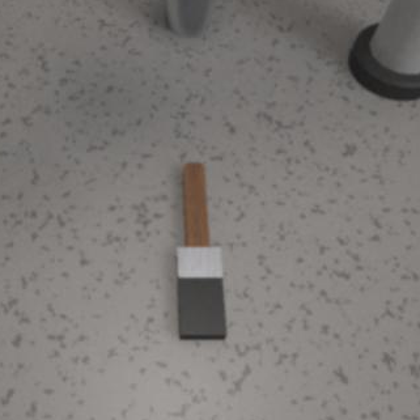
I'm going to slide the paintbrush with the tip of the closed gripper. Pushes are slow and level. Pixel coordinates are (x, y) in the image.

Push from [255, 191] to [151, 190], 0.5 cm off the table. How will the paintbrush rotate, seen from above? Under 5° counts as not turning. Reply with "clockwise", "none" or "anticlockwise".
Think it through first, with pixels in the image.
In the image, it goes mostly left.
The center of mass is at [198, 254].
The push's line passes above the center of mass.
Pushing left, above the center of mass, turns it counterclockwise.
Answer: anticlockwise
